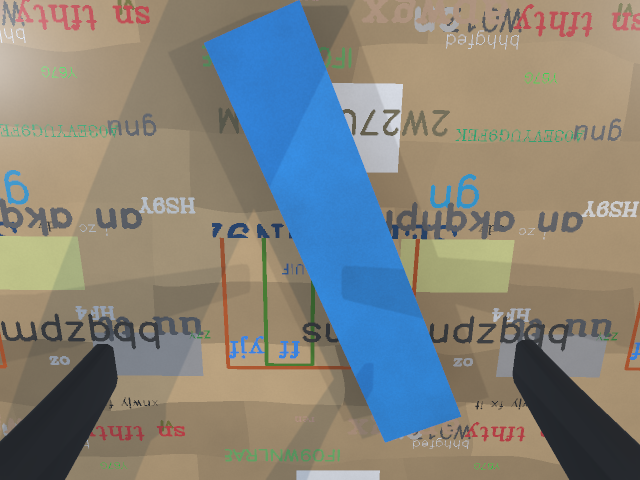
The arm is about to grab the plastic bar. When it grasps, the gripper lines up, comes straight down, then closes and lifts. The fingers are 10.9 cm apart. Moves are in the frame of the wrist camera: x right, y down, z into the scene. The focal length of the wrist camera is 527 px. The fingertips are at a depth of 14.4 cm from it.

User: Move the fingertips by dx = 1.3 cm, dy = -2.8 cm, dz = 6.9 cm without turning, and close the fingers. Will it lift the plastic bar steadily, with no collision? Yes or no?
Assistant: No
